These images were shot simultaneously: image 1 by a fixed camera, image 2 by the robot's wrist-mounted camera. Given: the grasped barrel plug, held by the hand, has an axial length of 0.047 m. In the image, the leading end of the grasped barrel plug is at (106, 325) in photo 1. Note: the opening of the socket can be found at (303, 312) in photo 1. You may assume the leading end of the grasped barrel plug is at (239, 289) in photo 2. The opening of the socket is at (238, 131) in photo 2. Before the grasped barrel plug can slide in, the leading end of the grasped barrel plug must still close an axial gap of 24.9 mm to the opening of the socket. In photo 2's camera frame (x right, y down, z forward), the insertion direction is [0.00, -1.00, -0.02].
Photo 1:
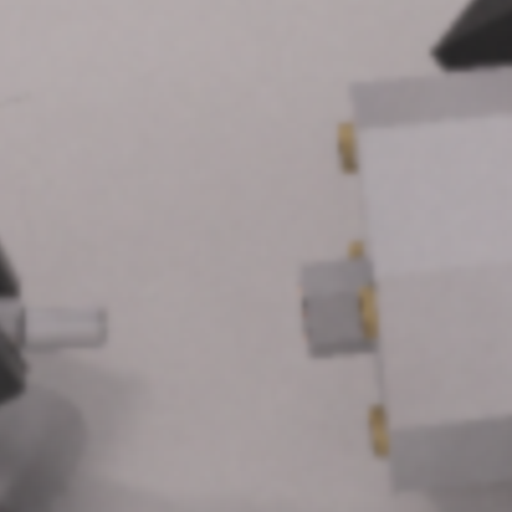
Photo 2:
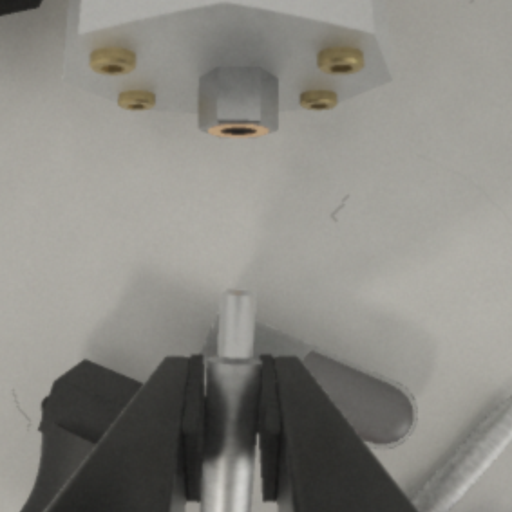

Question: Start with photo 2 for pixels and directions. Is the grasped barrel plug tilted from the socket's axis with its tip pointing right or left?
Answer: right
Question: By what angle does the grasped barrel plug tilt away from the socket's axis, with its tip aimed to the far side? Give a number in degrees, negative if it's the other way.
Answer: 2
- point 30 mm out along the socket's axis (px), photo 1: (68, 338)
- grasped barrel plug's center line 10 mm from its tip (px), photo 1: (27, 329)
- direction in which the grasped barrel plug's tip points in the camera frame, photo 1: [0.99, -0.04, 0.15]
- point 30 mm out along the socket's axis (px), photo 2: (238, 321)
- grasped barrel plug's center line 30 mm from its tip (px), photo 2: (227, 475)
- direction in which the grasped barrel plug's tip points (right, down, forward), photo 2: [0.06, -1.00, 0.01]
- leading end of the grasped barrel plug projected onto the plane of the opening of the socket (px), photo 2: (238, 129)
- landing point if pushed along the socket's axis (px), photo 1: (302, 304)
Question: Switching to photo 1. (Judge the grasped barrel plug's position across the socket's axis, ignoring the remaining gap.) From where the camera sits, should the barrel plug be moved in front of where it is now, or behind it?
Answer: behind
